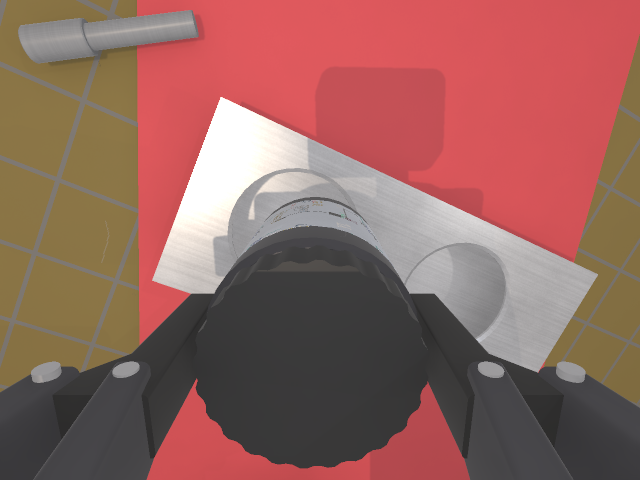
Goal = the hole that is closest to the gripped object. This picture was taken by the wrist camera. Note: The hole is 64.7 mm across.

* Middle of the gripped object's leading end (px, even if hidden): [315, 258]
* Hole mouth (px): [295, 235]
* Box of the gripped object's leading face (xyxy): [257, 200, 373, 312]
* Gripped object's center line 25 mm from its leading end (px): [314, 277]
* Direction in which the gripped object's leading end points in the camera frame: [0.00, -0.25, 0.97]
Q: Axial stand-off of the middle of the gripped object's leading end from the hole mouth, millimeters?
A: Can't tell exactly from nearly end-on: roughly 14 to 34 mm. A look from the side would settle it.
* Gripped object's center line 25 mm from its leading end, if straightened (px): [323, 277]
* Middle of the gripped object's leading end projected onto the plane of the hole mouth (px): [309, 245]
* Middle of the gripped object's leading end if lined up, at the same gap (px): [299, 247]
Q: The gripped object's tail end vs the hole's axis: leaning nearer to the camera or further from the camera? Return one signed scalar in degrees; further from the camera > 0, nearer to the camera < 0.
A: -3
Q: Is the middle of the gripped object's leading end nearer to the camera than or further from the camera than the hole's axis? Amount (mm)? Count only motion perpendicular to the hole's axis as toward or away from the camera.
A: 8 mm further
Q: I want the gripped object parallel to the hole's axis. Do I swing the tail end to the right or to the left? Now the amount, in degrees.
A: 7° right
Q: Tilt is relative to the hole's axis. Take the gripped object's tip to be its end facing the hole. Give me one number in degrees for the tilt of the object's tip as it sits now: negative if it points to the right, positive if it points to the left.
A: -7°
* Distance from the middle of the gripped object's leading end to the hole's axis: 9 mm
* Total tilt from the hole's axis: 8°
